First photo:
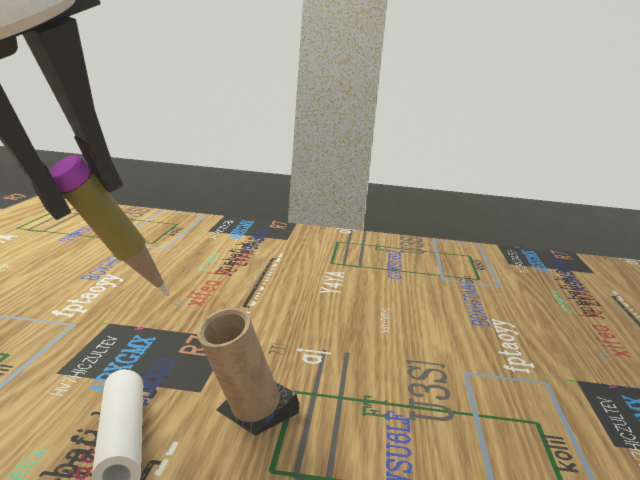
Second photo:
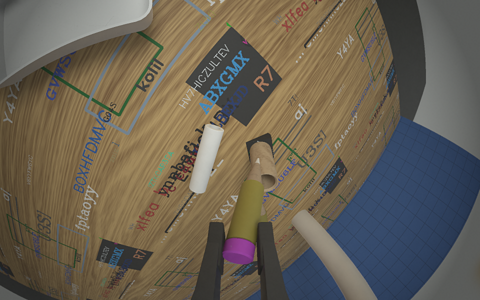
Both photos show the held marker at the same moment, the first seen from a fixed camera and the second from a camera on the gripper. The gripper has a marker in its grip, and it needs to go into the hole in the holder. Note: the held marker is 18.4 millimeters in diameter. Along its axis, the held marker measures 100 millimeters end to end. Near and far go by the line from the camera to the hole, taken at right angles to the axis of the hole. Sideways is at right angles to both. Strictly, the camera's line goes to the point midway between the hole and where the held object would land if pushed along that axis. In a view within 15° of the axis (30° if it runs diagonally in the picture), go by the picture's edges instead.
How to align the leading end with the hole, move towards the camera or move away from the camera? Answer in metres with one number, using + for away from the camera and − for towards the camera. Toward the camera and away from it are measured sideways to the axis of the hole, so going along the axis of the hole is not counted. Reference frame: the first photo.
-0.0376
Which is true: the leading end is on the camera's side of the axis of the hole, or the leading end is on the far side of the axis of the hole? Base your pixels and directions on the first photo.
far side
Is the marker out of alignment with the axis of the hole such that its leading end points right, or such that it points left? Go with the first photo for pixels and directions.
right
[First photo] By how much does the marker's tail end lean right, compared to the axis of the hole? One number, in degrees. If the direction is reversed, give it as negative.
-11
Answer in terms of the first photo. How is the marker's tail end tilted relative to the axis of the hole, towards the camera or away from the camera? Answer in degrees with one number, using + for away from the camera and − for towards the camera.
-1
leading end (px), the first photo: (168, 295)
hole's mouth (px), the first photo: (223, 326)
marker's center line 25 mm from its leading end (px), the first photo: (145, 266)
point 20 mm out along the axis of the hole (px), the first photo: (212, 300)
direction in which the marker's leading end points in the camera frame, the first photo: [0.37, 0.69, 0.62]
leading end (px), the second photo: (258, 158)
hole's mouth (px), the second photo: (265, 183)
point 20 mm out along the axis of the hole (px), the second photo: (267, 196)
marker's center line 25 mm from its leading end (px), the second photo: (254, 175)
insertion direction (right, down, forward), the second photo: [0.02, -0.56, 0.83]
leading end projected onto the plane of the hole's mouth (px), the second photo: (257, 153)
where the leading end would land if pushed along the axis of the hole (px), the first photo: (173, 305)
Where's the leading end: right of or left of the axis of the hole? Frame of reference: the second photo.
left
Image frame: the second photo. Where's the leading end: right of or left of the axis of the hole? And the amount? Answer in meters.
0.0039 m left
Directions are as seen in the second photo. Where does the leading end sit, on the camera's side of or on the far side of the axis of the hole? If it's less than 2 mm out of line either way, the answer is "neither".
camera's side
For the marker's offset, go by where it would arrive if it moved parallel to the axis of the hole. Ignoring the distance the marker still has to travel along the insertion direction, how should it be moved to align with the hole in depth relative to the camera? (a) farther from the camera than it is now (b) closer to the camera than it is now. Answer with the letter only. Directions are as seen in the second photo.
a
